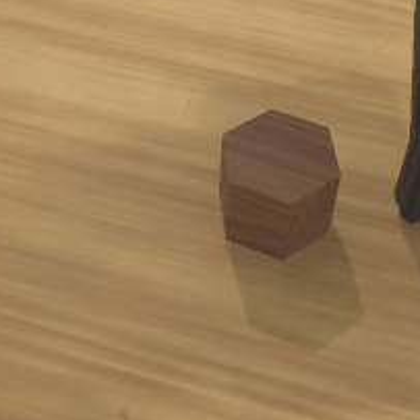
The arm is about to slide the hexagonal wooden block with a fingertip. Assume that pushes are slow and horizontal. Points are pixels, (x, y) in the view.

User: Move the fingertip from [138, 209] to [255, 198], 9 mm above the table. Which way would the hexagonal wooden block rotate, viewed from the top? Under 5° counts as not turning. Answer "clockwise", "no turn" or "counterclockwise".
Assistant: no turn
